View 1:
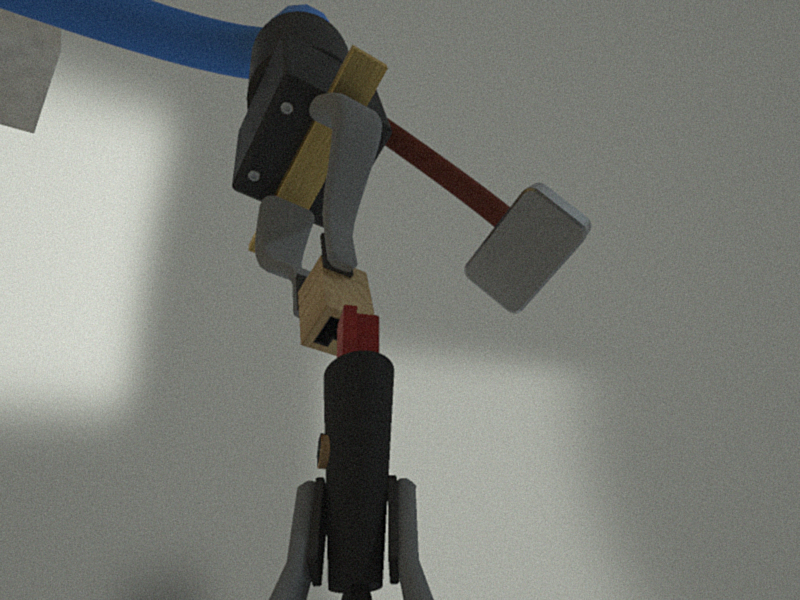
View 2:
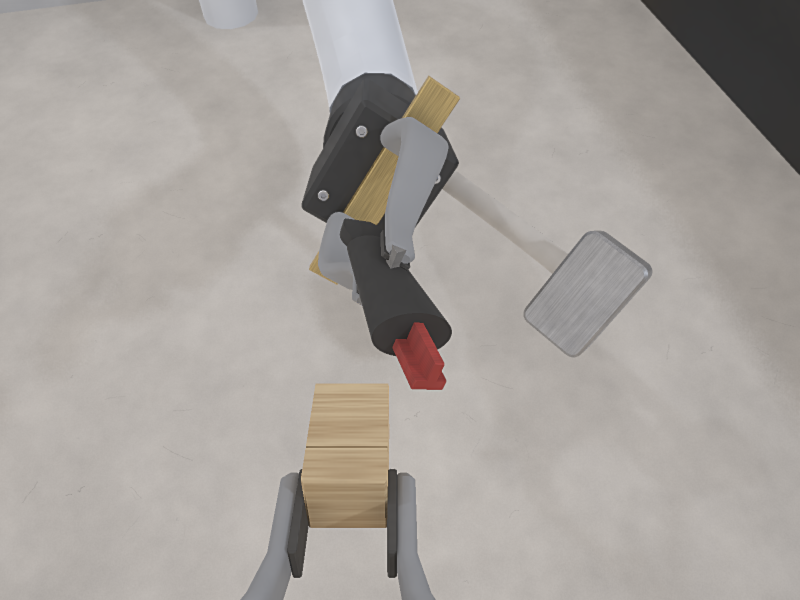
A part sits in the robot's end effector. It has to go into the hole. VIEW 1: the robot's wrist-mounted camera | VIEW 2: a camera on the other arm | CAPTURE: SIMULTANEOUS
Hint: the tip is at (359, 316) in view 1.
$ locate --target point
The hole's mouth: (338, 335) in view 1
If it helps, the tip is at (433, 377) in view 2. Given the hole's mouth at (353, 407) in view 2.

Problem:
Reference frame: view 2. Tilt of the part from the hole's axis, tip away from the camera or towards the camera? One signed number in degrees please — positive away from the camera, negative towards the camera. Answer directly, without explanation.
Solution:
2

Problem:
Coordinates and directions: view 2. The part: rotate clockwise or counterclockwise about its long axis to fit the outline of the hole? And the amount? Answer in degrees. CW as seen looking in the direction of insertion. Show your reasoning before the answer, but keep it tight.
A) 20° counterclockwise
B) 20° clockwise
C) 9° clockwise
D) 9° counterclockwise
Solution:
Across its tip, its midline runs from (418, 377) to (448, 377)
Matched to the hole, that would run from (417, 381) to (449, 373)
So it's rolled about 20° counterclockwise
Answer: B

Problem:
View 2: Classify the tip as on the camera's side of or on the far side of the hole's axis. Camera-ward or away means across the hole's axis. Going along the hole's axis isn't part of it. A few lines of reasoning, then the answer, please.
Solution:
View 2: tip at (433, 377), hole at (353, 407)
View 1: tip at (359, 316), hole at (338, 335)
Let g be the gap along the axis, d the offset away from view 2's camera, and s the offset to the right in view 2
s ≈ 20.0 mm
In view 2 it looks 9.1 mm out along the axis: 0.74 g - 0.67 d + 0.06 s = 9.1
In view 1 it looks 5.8 mm across the axis (right is positive): -0.84 d + 0.54 s = 5.8
Solving: g = 16.1 mm, d = 6.0 mm
Answer: Far side

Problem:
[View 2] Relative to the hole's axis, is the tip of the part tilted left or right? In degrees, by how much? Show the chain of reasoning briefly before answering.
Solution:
Tip at (433, 377)
50 mm back along its center line: (379, 269)
If it were straight, that would be at (426, 270)
The difference has a component of 46.8 px left
At about 3.03 px/mm, that's 46.8 / 3.03 = 15.4 mm
Its rear end leans asin(15.4 / 50) = 18° that way, so its tip points right
Answer: 18° right

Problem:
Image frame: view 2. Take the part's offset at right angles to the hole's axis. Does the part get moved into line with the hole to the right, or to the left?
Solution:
left

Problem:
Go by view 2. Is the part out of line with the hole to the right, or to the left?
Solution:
right
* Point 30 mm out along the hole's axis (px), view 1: (348, 413)
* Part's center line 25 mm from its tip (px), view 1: (358, 407)
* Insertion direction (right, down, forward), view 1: [-0.16, -0.63, 0.76]
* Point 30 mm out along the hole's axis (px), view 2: (360, 325)
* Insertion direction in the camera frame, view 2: [0.00, 0.62, -0.79]
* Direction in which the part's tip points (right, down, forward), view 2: [0.31, 0.62, -0.72]
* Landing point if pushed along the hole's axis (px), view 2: (437, 423)
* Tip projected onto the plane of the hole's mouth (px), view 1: (353, 279)

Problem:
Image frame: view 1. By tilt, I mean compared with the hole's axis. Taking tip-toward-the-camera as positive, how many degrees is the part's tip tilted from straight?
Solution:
16 degrees

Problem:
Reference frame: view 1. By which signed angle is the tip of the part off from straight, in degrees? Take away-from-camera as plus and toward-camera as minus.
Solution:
-16°

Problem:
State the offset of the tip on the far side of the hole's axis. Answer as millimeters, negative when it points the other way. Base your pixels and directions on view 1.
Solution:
-19.8

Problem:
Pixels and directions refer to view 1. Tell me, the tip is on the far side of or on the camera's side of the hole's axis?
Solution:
Camera's side
